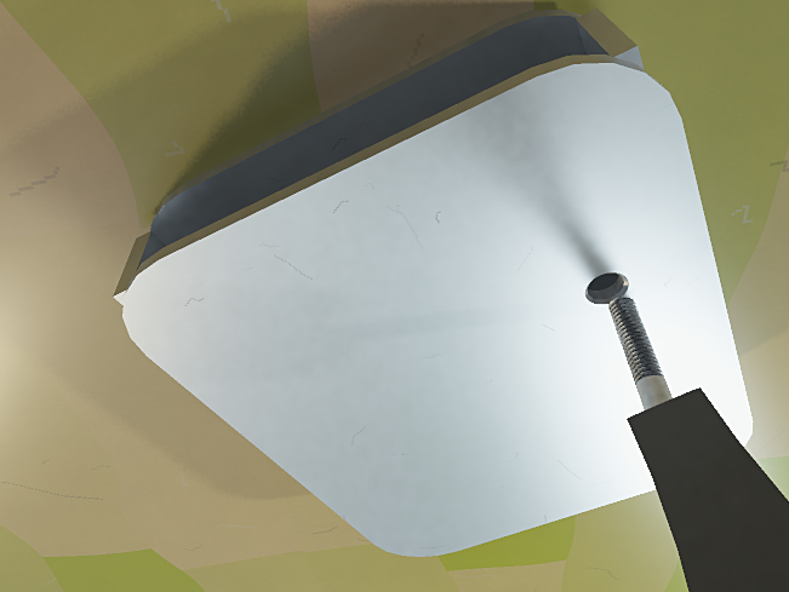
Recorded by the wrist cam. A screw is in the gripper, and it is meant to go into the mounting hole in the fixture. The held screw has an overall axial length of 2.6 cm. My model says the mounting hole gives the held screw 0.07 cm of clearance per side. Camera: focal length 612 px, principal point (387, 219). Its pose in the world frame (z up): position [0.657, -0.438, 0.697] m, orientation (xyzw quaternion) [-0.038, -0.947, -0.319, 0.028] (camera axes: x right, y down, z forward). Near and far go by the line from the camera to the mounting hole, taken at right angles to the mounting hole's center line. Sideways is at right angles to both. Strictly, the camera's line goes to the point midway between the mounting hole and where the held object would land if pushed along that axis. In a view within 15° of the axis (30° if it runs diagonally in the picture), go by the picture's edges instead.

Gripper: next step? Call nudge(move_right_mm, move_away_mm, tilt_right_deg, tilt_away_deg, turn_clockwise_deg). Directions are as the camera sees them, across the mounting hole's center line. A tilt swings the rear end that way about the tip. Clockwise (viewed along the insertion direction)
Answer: nudge(-0.8, -3.7, 6, -6, 0)
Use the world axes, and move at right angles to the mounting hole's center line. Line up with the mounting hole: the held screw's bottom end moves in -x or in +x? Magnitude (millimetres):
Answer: 2 mm +x
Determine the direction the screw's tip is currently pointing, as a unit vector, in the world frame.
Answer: [-0.05, -0.14, -0.99]
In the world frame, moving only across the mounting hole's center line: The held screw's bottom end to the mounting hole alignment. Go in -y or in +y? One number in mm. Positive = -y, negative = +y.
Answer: 3
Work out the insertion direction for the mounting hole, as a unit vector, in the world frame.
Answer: [0.00, 0.00, -1.00]
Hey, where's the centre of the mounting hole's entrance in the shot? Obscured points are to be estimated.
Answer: (606, 288)
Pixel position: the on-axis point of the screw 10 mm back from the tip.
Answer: (642, 361)
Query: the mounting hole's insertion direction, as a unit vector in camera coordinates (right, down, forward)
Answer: [-0.08, -0.60, 0.80]
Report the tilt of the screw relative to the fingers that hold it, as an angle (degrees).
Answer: 19
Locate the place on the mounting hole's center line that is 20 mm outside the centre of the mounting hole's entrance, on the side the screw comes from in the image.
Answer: (666, 403)
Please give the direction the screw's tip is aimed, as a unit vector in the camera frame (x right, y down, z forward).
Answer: [-0.03, -0.71, 0.70]
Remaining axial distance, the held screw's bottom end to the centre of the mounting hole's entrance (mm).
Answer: 0 mm
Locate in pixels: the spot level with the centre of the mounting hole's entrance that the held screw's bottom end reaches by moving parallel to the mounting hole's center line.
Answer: (620, 301)
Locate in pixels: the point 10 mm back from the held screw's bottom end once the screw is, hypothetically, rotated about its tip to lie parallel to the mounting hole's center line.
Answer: (649, 355)
